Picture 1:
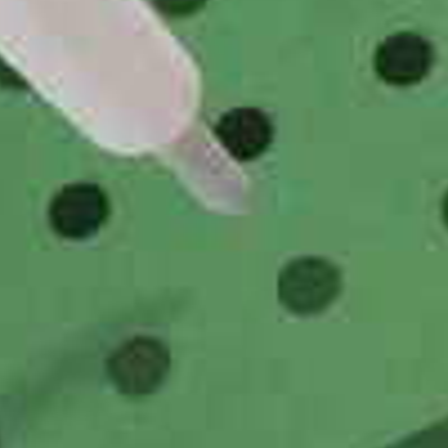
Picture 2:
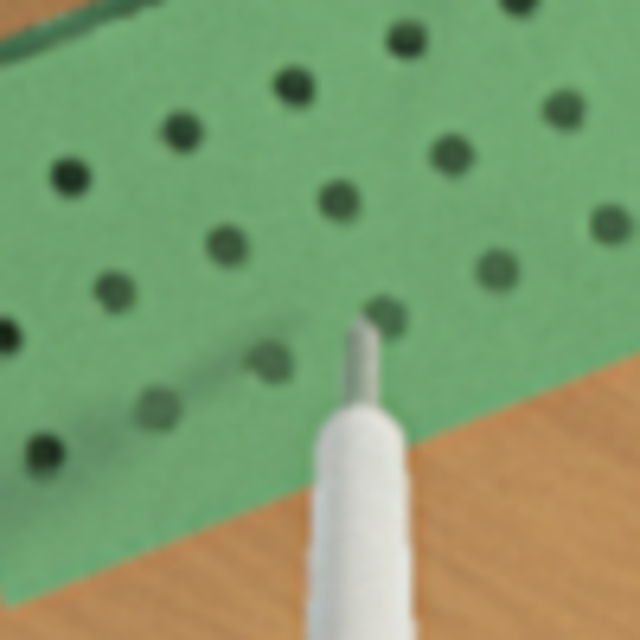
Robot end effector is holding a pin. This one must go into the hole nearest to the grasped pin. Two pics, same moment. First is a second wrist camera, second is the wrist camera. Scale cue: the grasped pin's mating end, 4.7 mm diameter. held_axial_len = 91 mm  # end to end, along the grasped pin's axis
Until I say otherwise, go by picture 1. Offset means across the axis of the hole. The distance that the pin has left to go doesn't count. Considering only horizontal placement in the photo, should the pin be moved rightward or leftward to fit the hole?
It should be moved rightward.
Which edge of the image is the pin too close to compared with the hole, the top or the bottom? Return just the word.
top
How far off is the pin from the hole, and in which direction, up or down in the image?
4.7 mm up
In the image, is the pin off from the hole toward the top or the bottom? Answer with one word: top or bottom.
top
